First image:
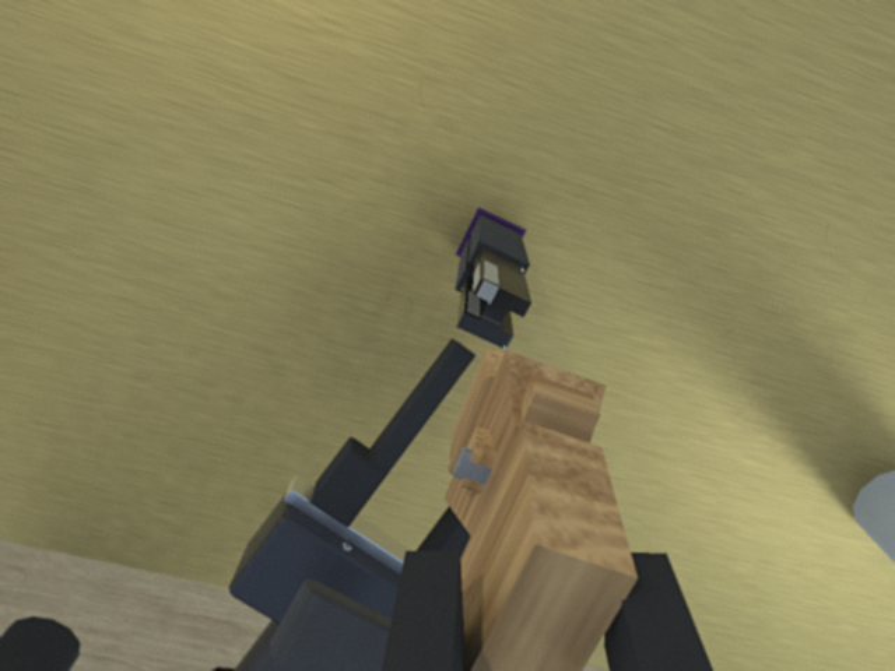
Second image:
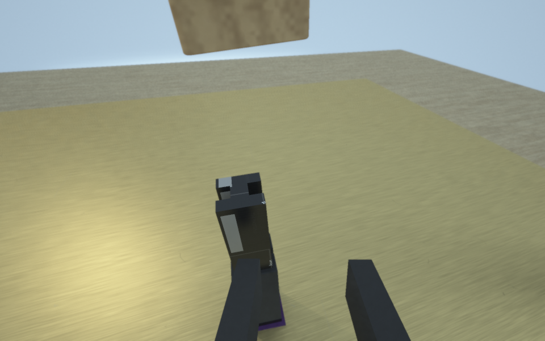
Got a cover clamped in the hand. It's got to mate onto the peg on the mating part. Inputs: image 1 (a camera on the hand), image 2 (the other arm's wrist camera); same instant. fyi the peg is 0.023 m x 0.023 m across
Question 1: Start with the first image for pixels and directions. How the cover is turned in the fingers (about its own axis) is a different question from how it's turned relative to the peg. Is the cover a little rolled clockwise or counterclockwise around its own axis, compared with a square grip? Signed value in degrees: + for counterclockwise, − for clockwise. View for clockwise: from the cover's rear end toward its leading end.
-22

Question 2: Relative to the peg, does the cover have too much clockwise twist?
No.

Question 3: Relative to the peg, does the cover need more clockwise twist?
Yes.

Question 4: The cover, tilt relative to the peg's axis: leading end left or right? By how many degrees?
right, 1°

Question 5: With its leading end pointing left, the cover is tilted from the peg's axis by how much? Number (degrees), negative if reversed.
-1

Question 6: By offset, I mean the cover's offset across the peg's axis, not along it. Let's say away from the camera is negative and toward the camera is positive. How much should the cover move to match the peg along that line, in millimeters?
+8.3 mm

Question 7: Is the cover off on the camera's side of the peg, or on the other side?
the other side

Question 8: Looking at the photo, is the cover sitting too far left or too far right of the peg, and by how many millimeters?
Too far right, 6.0 mm

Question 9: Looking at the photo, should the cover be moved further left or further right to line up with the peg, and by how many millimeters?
Further left, 6.0 mm
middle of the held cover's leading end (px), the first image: (518, 409)
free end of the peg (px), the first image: (493, 315)
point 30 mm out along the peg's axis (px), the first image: (494, 342)
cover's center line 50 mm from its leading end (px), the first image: (527, 513)
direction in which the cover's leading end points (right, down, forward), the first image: [0.06, -0.34, 0.94]
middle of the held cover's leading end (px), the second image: (239, 36)
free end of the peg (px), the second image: (239, 190)
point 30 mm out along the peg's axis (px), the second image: (228, 137)
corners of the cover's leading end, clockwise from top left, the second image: (184, 35), (275, 23), (311, 38), (183, 56)
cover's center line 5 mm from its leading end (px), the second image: (236, 16)
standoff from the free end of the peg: 66.1 mm
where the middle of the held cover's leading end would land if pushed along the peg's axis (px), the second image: (259, 192)
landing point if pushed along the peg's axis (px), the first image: (509, 333)
